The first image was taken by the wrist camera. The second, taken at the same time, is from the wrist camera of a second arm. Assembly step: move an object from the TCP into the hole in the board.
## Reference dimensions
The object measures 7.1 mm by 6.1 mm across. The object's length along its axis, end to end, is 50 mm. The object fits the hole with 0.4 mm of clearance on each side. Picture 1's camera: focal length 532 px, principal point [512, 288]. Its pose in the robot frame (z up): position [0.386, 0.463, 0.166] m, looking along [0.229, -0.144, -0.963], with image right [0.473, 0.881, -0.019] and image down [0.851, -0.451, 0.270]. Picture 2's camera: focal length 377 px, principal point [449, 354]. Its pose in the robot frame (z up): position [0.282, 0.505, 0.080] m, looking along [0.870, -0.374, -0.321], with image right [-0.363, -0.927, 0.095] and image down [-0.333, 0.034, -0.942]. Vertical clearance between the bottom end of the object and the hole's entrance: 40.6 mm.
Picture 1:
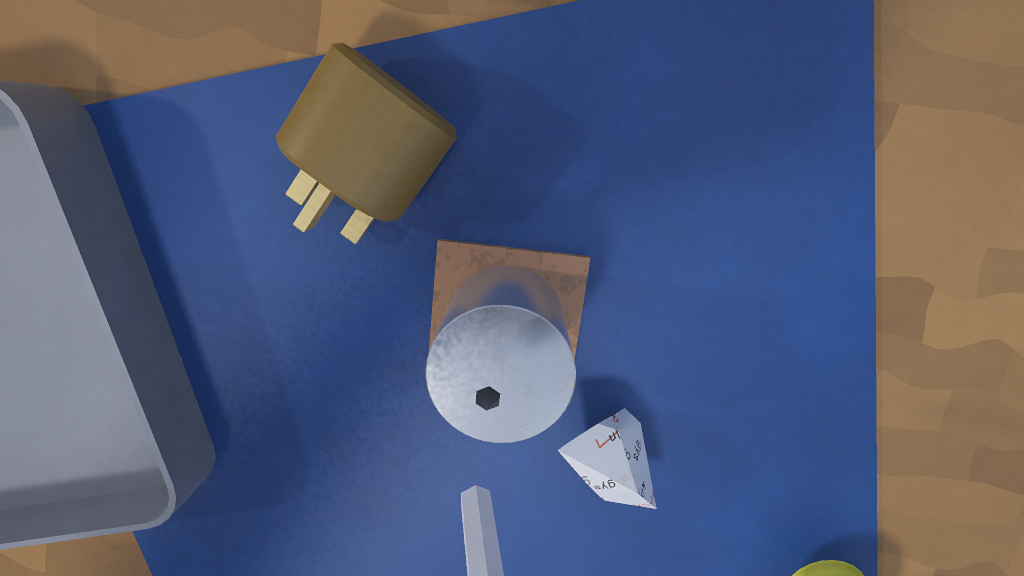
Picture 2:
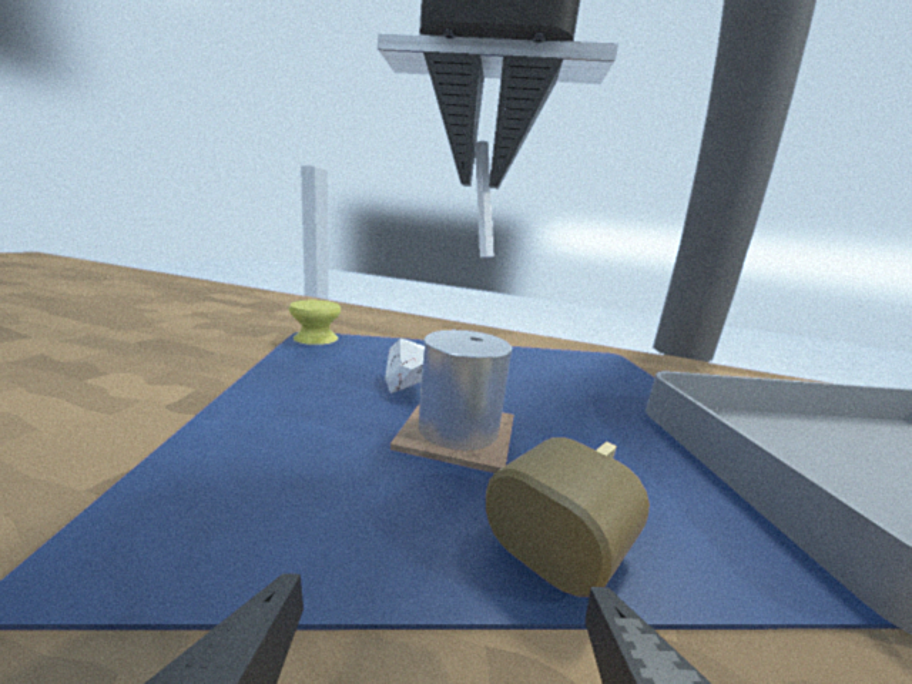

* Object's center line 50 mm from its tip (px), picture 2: [481, 143]
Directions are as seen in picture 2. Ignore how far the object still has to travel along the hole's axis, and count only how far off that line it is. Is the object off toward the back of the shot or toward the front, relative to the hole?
Toward the back
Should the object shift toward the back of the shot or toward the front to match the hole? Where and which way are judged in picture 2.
Toward the front
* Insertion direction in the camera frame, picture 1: [0.02, -0.27, 0.96]
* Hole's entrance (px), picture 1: [487, 398]
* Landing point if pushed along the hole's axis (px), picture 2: [476, 338]
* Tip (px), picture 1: [475, 497]
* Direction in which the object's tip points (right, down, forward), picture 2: [0.07, 0.98, 0.18]
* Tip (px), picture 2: [486, 256]
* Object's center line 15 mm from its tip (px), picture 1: [482, 556]
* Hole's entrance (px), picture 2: [476, 339]
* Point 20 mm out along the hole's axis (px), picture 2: [481, 300]
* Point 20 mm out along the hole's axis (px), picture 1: [482, 435]
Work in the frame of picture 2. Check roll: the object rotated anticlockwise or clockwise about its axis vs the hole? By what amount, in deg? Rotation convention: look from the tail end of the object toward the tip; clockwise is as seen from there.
Anticlockwise, 5°
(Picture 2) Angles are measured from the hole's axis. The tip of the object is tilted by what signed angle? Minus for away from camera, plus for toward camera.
+7°
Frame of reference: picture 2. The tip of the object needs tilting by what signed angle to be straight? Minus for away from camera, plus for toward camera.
-7°
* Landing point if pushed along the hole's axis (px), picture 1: [487, 406]
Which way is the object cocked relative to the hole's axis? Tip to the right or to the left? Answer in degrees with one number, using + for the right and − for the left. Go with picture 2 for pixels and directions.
10
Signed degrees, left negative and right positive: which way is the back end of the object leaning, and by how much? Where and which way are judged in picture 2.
-10°
